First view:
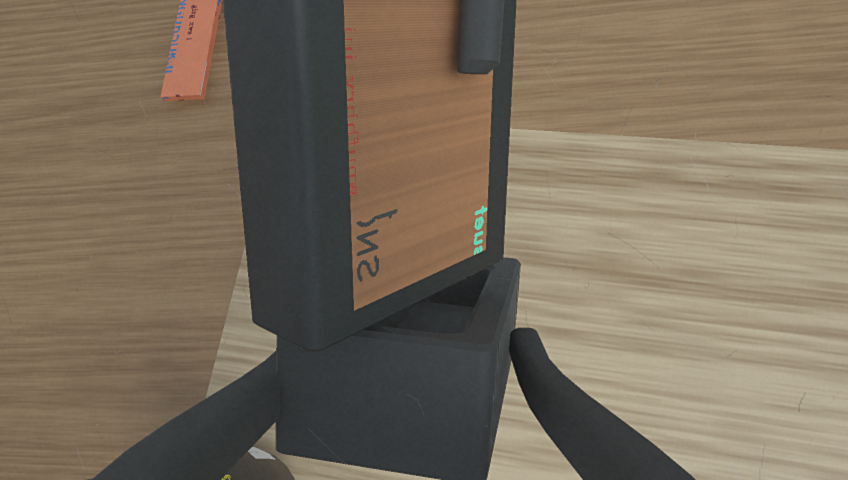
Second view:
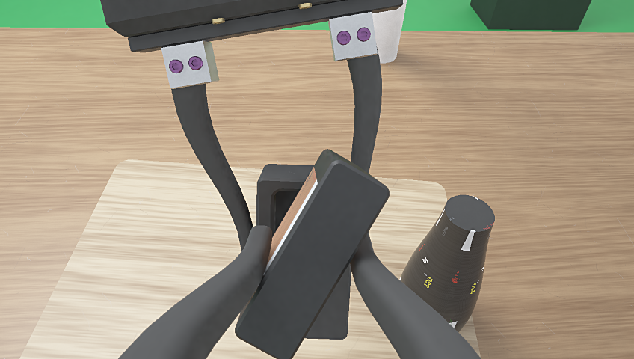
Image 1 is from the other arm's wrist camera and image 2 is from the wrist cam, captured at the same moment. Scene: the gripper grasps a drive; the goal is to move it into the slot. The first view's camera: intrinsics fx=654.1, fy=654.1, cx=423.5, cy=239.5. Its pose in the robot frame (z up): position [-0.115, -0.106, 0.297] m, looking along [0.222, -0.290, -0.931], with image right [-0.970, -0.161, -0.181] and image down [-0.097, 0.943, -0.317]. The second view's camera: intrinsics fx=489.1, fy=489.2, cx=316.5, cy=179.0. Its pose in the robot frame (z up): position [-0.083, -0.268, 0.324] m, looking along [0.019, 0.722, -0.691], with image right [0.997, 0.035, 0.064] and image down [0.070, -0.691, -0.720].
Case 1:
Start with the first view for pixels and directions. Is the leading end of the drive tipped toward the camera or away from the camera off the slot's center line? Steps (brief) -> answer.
If it were straight, the drive would be seen about 74° from end-on
It's seen about 66° from end-on
Its back end leans 74 - 66 = 8° toward the camera, so its leading end points away from the camera
So: Away
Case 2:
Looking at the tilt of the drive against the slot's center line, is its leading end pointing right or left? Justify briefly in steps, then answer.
Leading end at (392, 288)
50 mm back along its center line: (389, 21)
If it were straight, that would be at (404, 23)
The difference has a component of 13.2 px left
At about 5.66 px/mm, that's 13.2 / 5.66 = 2.3 mm
Its back end leans asin(2.3 / 50) = 3° that way, so its leading end points right
So: Right
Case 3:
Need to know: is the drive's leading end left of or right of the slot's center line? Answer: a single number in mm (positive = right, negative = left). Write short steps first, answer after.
Leading end at (392, 288), slot at (435, 287)
Gap along the axis ≈ 4.5 mm
Pushed straight in, it lands at (391, 310)
Its miss has a component of 43.3 px left
Scale that way ≈ 4.71 px/mm
Offset = 43.3 / 4.71 = 9.2 mm
So: -9.2
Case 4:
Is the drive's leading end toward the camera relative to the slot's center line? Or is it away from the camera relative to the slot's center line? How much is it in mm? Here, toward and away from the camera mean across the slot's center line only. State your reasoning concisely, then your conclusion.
The first view: leading end at (392, 288), slot at (435, 287)
The second view: leading end at (309, 216), slot at (295, 256)
Let g be the gap along the axis, d the offset away from the first view's camera, and s the offset to the right in the first view
s ≈ -9.2 mm
In the first view it looks -0.6 mm out along the axis: 0.96 g + 0.26 d + 0.01 s = -0.6
In the second view it looks -16.7 mm out along the axis: 0.41 g + 0.88 d + 0.24 s = -16.7
Solving: g = 4.5 mm, d = -18.6 mm
So: 18.6 mm toward
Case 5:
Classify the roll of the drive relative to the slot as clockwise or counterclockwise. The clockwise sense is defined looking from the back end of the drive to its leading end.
Clockwise
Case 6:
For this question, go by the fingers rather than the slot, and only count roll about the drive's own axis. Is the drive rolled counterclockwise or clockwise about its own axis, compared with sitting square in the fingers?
Clockwise
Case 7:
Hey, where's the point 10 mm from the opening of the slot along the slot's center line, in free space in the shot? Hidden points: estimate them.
(438, 244)
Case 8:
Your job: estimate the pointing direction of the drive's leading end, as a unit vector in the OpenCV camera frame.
[-0.01, 0.94, 0.34]
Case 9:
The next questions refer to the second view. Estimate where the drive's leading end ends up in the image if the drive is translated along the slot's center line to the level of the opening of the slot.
(309, 212)
